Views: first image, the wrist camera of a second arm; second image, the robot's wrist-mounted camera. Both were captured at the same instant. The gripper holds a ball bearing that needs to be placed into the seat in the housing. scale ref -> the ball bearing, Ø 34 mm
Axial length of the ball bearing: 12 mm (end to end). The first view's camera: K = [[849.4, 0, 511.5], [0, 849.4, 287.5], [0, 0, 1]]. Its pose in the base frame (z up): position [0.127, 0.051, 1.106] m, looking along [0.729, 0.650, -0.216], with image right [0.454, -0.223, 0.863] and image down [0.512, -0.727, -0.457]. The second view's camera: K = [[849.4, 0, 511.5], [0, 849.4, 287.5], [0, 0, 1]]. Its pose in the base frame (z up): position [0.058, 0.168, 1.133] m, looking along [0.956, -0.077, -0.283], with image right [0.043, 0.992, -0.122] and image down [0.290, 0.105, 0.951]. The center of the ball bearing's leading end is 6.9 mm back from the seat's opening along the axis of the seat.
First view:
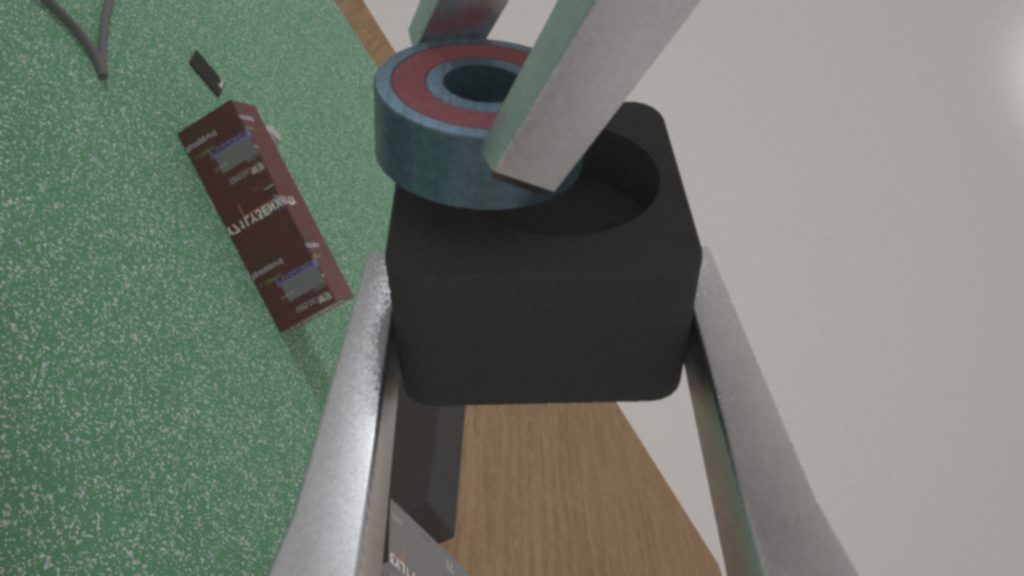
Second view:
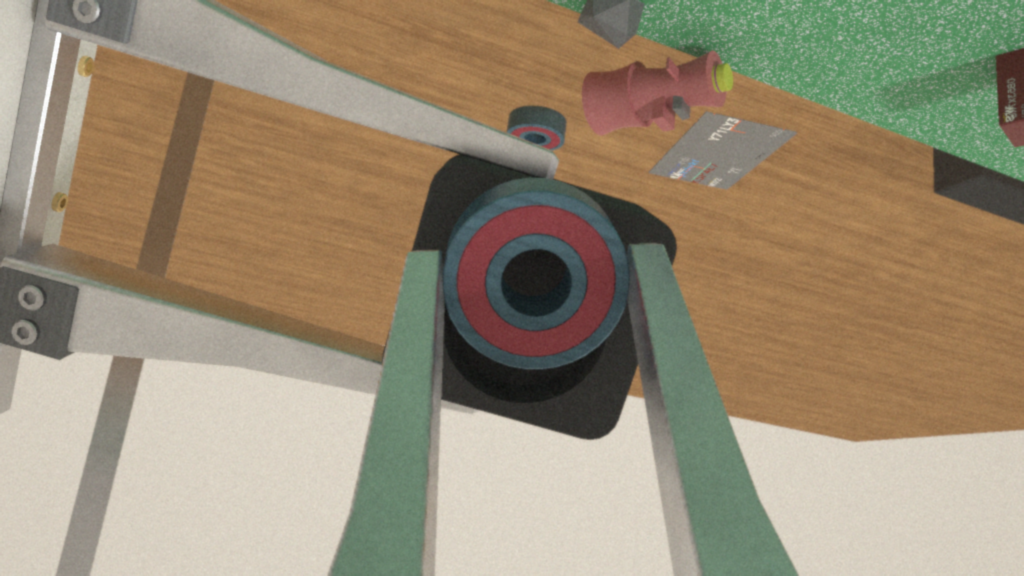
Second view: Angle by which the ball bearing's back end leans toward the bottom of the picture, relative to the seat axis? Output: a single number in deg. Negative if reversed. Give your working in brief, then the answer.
Leading end at (533, 264)
10 mm back along its center line: (535, 279)
If it were straight, that would be at (535, 274)
The difference has a component of 5.7 px toward the bottom of the picture
At about 5.37 px/mm, that's 5.7 / 5.37 = 1.1 mm
Its back end leans asin(1.1 / 10) = 6° that way, so its leading end points toward the top of the picture
=> +6
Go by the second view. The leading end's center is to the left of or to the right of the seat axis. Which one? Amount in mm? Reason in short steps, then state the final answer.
Leading end at (533, 264), seat at (525, 324)
Gap along the axis ≈ 6.9 mm
Pushed straight in, it lands at (532, 258)
Its miss has a component of 6.6 px right
Scale that way ≈ 4.91 px/mm
Offset = 6.6 / 4.91 = 1.3 mm
=> 1.3 mm right
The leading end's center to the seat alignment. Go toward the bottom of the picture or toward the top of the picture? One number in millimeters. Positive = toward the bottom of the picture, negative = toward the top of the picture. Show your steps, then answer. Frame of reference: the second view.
Leading end at (533, 264), seat at (525, 324)
Gap along the axis ≈ 6.9 mm
Pushed straight in, it lands at (532, 258)
Its miss has a component of 65.9 px toward the top of the picture
Scale that way ≈ 4.8 px/mm
Offset = 65.9 / 4.8 = 13.7 mm
=> +13.7
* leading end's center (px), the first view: (479, 150)
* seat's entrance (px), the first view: (559, 174)
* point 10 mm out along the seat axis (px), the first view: (561, 123)
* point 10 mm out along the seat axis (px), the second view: (526, 337)
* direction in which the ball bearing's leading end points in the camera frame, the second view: [-0.02, -0.31, 0.95]
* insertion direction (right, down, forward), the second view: [-0.02, -0.21, 0.98]
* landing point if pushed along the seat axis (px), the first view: (480, 185)
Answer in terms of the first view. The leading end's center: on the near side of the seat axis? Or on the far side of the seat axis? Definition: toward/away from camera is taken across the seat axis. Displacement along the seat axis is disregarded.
near side
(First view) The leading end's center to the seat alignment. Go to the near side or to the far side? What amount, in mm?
3.0 mm to the far side
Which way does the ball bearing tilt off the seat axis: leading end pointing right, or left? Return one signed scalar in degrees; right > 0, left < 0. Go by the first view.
-6
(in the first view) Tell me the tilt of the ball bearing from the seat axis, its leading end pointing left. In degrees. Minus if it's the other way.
+6
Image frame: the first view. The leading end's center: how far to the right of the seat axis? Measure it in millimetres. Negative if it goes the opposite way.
-13.5
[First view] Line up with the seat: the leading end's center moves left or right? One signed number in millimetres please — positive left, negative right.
-13.5
